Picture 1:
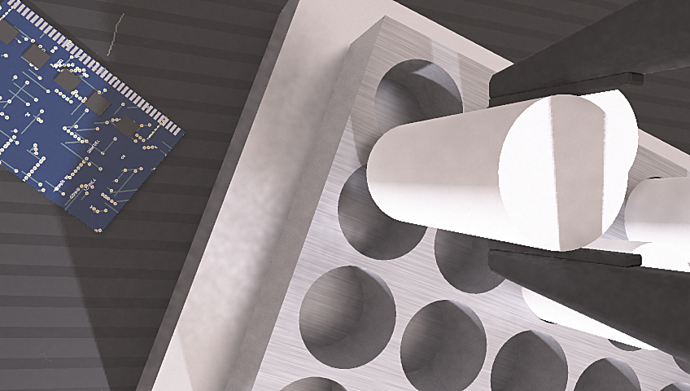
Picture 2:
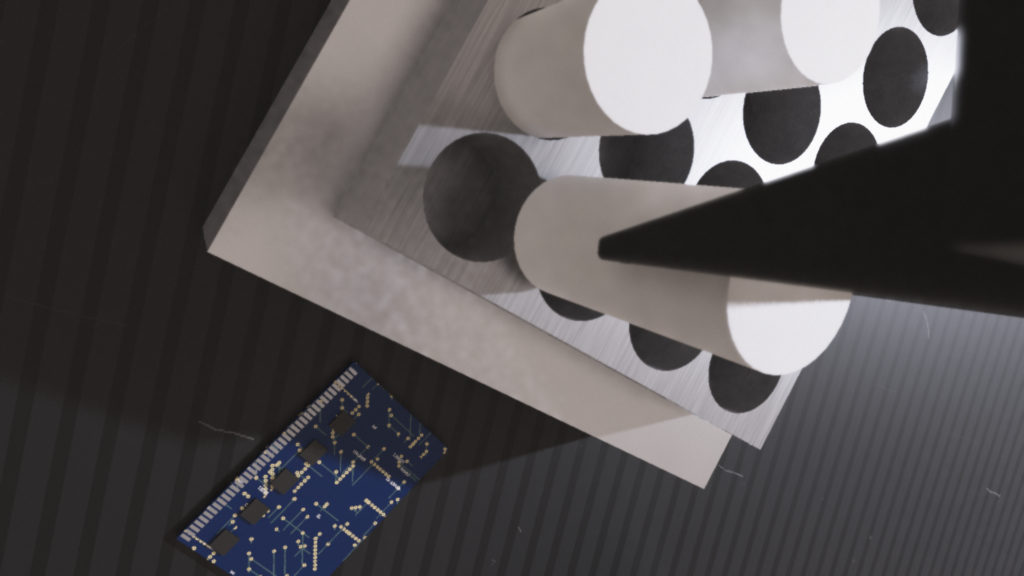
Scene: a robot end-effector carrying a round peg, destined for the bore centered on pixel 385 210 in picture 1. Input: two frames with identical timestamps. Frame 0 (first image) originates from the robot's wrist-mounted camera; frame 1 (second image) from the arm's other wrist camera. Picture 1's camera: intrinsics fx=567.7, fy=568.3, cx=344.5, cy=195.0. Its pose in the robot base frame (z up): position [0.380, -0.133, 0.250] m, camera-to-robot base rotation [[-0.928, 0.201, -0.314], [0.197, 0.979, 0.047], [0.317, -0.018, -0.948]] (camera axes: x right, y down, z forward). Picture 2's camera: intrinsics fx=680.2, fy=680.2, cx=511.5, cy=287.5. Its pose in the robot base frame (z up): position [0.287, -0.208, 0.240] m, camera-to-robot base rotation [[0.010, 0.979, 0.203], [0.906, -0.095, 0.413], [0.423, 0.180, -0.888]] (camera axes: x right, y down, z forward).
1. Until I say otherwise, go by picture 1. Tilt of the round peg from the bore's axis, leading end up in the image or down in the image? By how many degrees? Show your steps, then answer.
Leading end at [412, 173]
50 mm back along its center line: [513, 173]
If it were straight, that would be at [513, 160]
The difference has a component of 13.1 px down in the image
At about 4.72 px/mm, that's 13.1 / 4.72 = 2.8 mm
Its tail end leans asin(2.8 / 50) = 3° that way, so its leading end points up in the image
So: 3 degrees up
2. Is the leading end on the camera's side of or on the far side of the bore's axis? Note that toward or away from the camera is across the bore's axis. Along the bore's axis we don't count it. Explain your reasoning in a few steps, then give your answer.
Picture 1: leading end at [412, 173], bore at [385, 210]
Picture 2: leading end at [566, 235], bore at [587, 264]
Let g be the gap along the axis, d the offset away from picture 1's camera, and s the offset downward in picture 1
s ≈ -10.5 mm
In picture 1 it looks 7.8 mm out along the axis: 0.38 g + 0.92 d + 0.07 s = 7.8
In picture 2 it looks -6.7 mm out along the axis: 0.54 g - 0.14 d + 0.83 s = -6.7
Solving: g = 5.5 mm, d = 7.0 mm
So: far side
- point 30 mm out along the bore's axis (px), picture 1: [431, 210]
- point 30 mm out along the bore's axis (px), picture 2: [659, 284]
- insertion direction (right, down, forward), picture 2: [-0.42, -0.18, 0.89]
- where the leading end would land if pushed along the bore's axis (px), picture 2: [555, 233]
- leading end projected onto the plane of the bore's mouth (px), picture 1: [404, 174]
